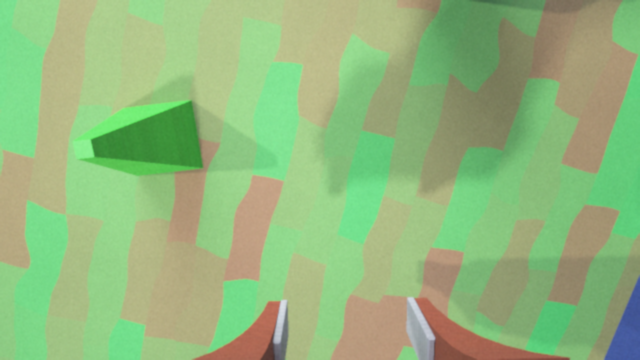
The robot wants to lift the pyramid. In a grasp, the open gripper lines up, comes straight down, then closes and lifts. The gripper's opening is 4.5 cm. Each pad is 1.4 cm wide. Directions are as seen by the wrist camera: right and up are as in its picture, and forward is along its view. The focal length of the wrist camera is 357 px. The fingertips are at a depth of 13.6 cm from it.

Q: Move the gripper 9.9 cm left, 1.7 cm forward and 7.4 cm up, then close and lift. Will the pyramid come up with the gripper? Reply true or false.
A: true

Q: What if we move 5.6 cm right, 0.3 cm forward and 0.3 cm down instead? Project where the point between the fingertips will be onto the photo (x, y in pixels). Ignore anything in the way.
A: (491, 319)

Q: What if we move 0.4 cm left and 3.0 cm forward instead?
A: (334, 291)
